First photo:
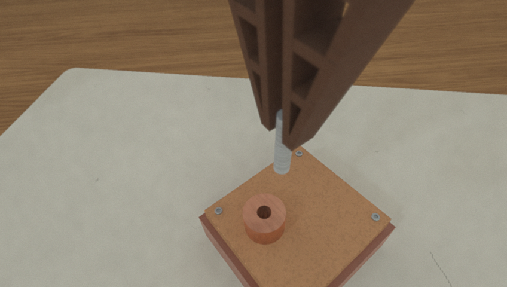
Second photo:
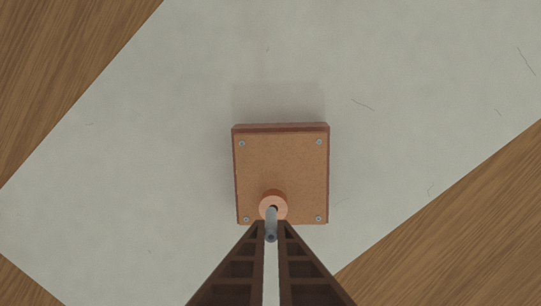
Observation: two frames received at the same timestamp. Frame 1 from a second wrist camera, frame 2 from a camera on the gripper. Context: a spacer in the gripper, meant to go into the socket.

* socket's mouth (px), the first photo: [264, 212]
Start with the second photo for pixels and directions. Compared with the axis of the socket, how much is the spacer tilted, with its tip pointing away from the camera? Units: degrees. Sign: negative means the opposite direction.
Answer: 1
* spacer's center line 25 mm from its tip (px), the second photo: [271, 232]
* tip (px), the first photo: [281, 167]
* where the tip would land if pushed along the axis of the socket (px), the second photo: [272, 195]
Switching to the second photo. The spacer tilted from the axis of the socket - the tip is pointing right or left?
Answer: left
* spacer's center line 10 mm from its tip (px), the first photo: [283, 152]
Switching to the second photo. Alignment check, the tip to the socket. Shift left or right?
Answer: right
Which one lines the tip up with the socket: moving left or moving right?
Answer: right
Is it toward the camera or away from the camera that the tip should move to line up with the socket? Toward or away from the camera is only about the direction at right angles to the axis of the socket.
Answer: away
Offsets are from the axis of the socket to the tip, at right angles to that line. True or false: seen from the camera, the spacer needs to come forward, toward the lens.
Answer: False
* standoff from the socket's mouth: 25.4 mm
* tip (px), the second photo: [271, 211]
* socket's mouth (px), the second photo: [273, 209]
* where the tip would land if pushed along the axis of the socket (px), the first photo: [280, 199]
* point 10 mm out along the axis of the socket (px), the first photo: [263, 201]
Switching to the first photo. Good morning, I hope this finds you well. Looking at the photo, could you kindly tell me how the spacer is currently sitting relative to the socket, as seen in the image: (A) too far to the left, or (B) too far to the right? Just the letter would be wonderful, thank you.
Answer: B
